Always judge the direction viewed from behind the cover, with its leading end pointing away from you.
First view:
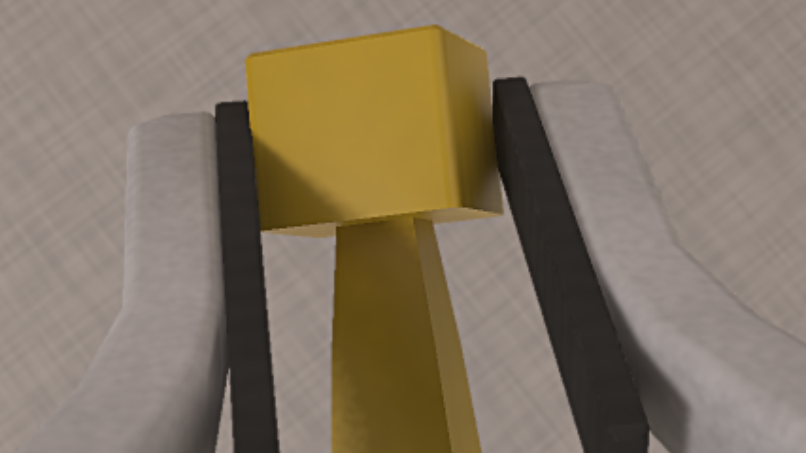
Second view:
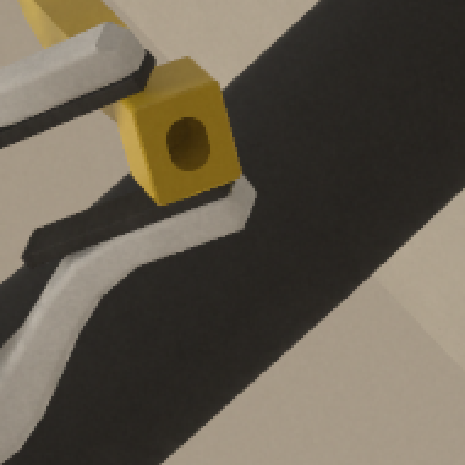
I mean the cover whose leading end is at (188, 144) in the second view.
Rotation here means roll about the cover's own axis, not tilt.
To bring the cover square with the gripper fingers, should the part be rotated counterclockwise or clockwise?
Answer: Clockwise
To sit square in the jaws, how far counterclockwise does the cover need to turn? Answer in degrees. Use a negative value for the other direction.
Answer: -22.0
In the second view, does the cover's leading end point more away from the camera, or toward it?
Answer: Toward
